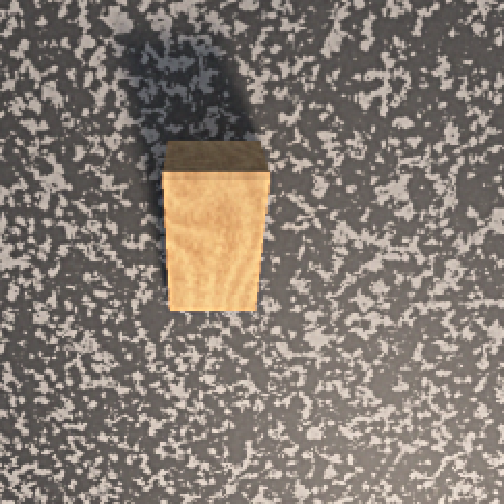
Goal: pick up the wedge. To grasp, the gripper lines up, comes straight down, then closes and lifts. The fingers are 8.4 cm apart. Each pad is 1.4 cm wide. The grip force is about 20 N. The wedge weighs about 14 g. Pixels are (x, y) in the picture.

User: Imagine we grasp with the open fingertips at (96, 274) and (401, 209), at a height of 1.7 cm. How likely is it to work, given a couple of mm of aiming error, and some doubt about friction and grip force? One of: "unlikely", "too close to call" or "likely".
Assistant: too close to call
